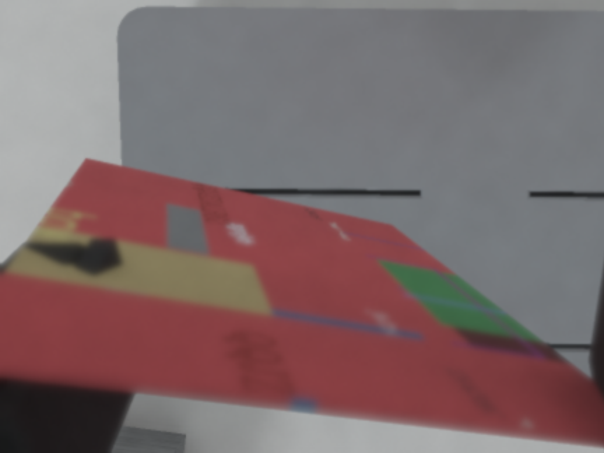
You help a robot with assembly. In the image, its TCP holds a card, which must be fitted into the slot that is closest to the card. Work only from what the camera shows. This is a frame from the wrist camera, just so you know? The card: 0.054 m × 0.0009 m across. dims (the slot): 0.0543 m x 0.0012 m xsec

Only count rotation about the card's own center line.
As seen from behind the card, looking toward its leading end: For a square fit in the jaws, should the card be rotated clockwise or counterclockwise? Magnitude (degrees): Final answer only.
counterclockwise, 16°
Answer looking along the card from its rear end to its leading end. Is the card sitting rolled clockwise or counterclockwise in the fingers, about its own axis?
clockwise
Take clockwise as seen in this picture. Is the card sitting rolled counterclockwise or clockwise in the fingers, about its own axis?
clockwise
